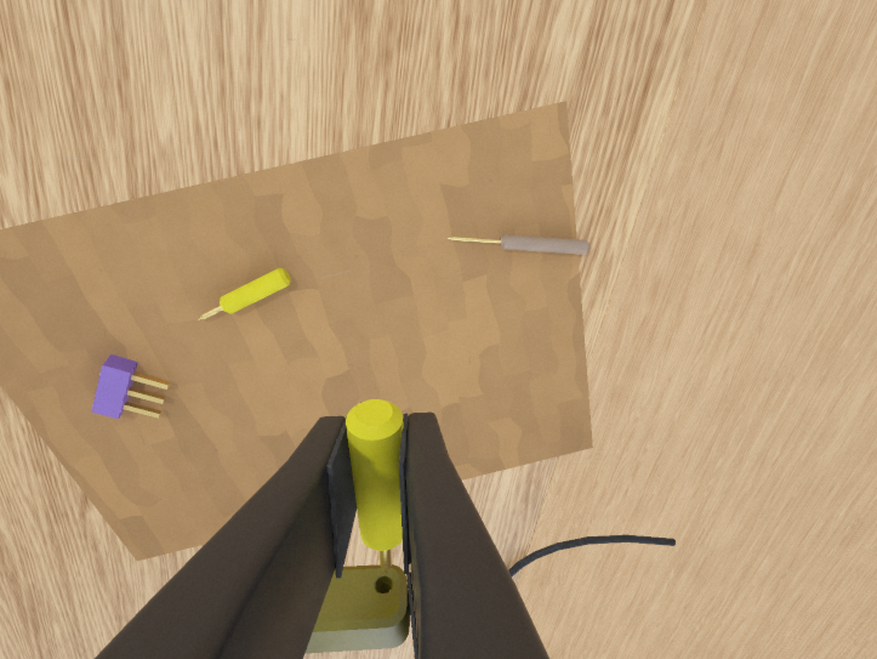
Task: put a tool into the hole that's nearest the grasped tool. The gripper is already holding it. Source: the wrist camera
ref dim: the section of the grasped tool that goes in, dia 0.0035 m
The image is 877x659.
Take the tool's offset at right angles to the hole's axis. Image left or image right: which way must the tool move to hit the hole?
Image left
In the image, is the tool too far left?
No
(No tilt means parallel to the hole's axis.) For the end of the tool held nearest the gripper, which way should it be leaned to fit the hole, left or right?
left
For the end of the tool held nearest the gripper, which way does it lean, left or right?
right
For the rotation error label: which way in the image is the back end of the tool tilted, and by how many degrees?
Right, 3°
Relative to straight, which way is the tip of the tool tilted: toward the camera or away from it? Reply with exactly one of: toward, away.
toward
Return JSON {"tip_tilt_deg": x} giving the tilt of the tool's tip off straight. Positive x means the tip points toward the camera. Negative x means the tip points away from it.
{"tip_tilt_deg": 6}
